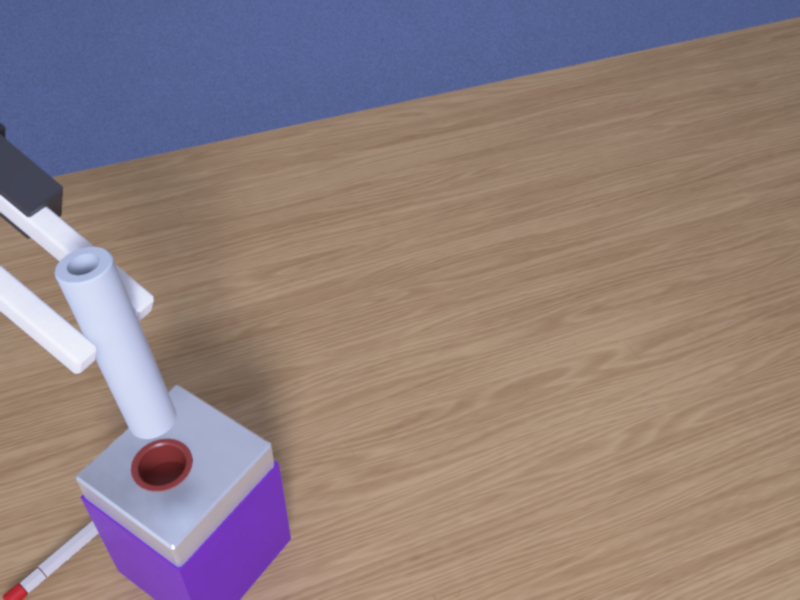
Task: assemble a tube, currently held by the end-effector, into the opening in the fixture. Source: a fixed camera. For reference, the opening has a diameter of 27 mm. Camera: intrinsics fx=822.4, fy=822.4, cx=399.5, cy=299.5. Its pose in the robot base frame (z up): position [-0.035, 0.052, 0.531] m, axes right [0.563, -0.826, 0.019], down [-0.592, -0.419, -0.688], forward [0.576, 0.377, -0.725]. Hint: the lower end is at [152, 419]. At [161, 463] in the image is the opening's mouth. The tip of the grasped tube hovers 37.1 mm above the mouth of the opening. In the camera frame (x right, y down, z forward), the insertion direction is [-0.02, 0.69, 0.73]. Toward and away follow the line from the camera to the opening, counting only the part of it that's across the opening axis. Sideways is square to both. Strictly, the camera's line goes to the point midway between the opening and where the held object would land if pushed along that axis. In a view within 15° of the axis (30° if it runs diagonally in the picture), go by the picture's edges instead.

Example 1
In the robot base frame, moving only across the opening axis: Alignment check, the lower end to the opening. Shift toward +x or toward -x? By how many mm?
4.6 mm -x
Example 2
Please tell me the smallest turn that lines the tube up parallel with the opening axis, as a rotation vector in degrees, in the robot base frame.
[5, 1, 0]
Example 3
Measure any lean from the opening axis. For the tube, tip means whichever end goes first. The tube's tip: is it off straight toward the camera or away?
Toward, by 4°.
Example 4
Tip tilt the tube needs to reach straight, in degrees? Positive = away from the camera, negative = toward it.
+4°
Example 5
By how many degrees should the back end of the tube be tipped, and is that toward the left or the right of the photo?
3°, toward the right.
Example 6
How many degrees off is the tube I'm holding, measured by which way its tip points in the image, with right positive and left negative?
3°
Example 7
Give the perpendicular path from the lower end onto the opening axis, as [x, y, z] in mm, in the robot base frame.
[-4.6, -1.5, 0.0]
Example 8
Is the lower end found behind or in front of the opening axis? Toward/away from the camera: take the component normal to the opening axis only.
Behind
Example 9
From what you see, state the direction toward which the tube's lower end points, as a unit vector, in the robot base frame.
[0.01, -0.10, -1.00]
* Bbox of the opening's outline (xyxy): [137, 444, 185, 484]
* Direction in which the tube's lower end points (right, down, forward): [0.07, 0.72, 0.69]
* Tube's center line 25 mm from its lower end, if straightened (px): [143, 391]
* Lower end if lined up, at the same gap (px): [148, 426]
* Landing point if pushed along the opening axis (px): [165, 457]
